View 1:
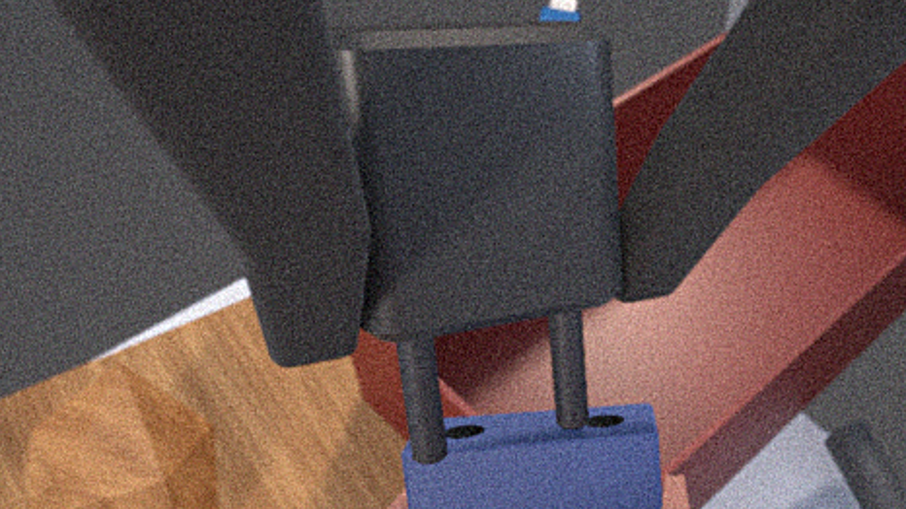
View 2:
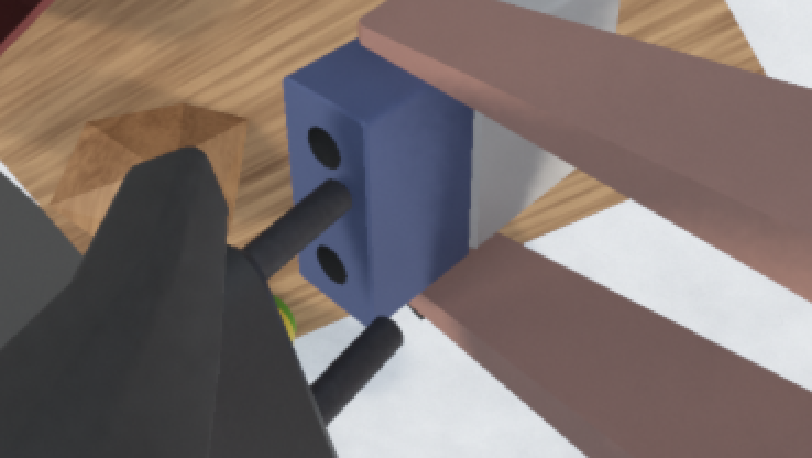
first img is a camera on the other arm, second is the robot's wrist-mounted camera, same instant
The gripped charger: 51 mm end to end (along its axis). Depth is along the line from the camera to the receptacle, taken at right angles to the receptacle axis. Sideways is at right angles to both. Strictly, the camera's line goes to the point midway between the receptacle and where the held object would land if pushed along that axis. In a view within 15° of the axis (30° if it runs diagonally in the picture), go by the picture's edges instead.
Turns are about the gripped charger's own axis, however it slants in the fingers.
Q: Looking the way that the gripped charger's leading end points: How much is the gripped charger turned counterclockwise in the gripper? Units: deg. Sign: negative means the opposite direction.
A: 0
